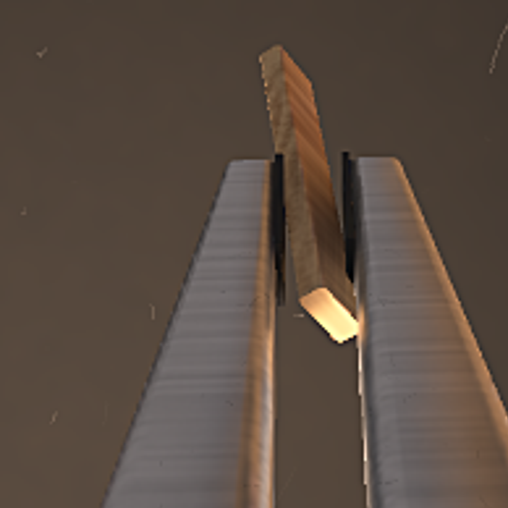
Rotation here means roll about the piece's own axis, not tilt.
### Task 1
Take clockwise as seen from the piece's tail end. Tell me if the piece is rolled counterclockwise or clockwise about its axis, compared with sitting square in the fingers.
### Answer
Counterclockwise
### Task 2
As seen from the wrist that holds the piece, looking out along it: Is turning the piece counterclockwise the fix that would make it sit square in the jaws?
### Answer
No
